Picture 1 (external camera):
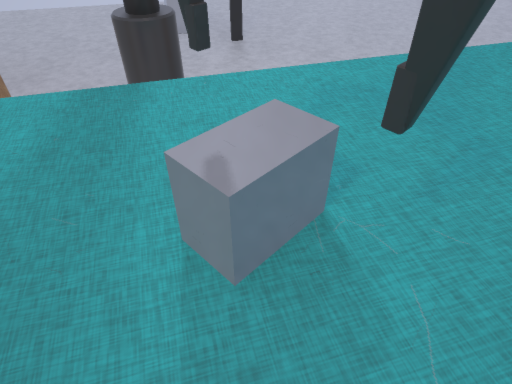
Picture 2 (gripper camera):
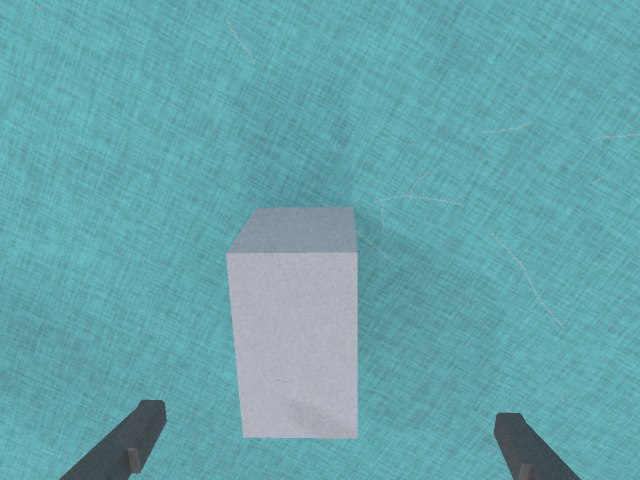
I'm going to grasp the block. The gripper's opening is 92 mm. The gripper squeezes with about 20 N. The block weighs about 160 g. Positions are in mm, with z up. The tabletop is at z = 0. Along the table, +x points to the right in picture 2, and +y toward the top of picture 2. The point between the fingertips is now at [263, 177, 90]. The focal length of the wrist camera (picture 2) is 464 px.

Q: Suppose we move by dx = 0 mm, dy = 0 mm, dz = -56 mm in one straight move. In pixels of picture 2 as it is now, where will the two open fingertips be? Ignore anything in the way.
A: [216, 316] and [449, 323]

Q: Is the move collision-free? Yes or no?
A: Yes

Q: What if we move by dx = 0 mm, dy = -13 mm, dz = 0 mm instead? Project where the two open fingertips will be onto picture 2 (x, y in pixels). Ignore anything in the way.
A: [171, 447] and [488, 459]

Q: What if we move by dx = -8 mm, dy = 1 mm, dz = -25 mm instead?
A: [168, 357] and [445, 366]
